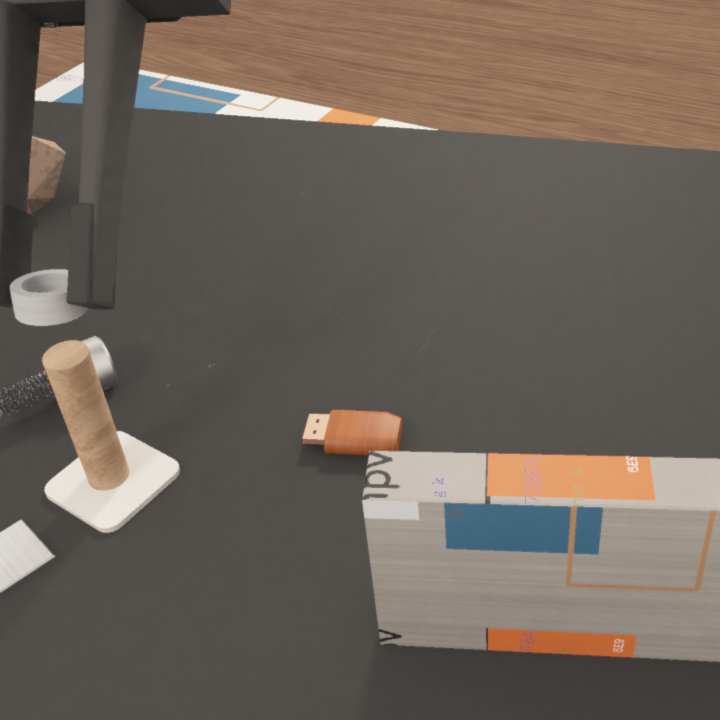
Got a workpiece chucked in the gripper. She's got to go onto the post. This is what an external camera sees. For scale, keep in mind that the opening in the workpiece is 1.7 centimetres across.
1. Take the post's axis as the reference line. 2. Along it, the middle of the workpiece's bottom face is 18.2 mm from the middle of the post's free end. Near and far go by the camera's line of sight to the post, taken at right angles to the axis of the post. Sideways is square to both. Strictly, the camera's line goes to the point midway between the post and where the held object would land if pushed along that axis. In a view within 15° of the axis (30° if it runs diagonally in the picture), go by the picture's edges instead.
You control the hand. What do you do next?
Tilt the workpiece's back end 9° left and 10° closer to the camera, pivoting on its lower end. Move the workpiece 0.7 mm left and 1.2 mm closer to the camera. Then guide it straight on.
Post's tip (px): (65, 355)
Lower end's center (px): (52, 311)
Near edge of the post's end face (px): (70, 368)
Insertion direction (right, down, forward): [0.09, 0.76, 0.64]
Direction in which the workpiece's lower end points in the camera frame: [0.01, 0.89, 0.45]
